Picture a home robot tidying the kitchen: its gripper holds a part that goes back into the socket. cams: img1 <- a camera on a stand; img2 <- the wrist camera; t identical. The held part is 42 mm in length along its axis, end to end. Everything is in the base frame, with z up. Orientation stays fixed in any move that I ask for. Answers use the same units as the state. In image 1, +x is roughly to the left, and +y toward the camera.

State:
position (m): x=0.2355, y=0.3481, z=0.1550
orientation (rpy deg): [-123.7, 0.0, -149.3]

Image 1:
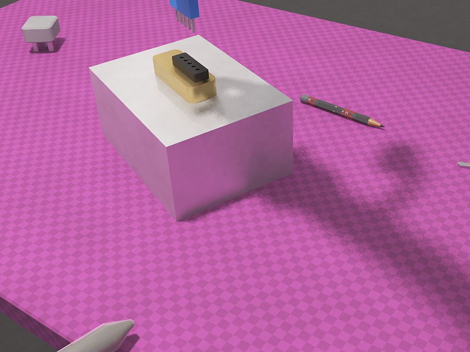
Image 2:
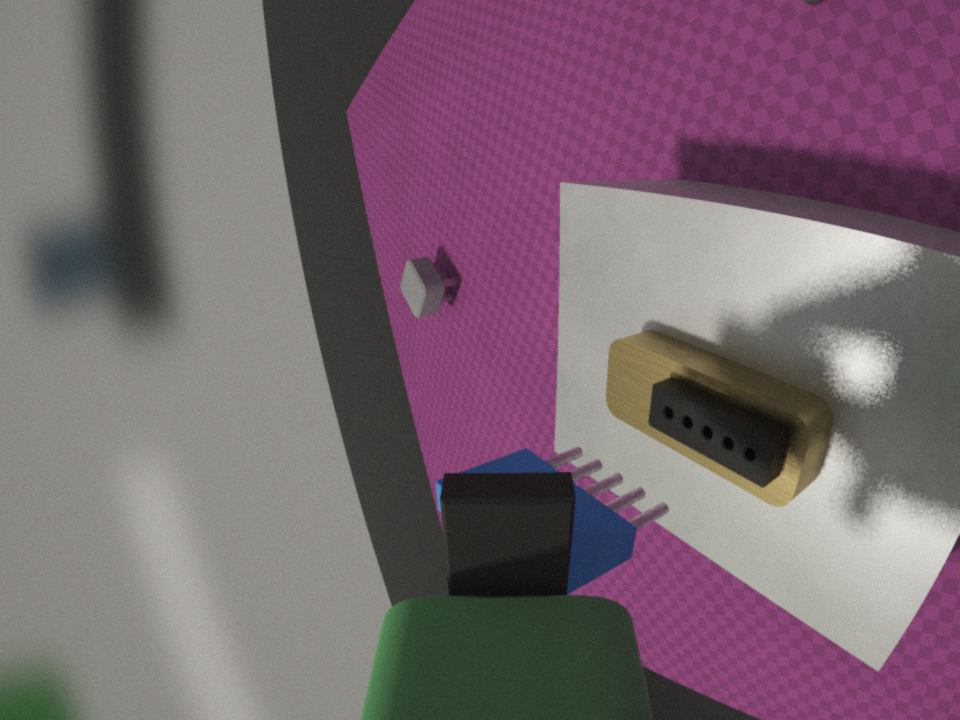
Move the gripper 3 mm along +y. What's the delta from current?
x=0.0000, y=0.0030, z=0.0000

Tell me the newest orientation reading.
[-123.7, 0.0, -149.3]
